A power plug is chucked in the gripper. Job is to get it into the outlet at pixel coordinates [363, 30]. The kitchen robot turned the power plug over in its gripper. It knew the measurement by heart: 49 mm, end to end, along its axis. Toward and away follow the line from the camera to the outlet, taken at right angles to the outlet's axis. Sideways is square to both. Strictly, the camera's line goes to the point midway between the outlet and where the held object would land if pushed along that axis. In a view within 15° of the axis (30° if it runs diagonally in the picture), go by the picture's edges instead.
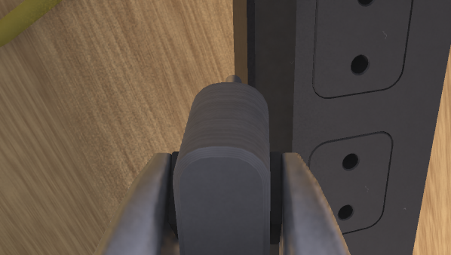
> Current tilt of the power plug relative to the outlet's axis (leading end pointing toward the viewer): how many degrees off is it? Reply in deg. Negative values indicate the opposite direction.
-16
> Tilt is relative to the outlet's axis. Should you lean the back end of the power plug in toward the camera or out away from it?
away
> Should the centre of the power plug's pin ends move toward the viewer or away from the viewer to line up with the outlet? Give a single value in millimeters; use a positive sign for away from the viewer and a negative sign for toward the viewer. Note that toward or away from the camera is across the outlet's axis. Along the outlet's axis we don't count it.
16.6
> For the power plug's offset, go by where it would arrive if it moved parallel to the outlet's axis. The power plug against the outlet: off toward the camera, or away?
toward the camera
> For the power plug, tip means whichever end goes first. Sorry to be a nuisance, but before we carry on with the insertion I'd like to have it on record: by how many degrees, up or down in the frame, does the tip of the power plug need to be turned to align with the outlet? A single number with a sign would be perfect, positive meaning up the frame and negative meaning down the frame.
-14°
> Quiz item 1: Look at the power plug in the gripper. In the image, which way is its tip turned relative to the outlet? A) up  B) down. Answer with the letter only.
A
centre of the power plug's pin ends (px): (234, 116)
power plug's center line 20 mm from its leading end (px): (230, 152)
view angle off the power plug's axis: 25 degrees
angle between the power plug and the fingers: 38 degrees
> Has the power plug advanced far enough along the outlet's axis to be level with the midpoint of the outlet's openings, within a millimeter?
yes
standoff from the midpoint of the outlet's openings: 0.8 mm
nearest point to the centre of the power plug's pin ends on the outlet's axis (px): (365, 31)
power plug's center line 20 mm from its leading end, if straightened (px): (261, 149)
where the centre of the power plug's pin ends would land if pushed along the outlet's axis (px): (233, 115)
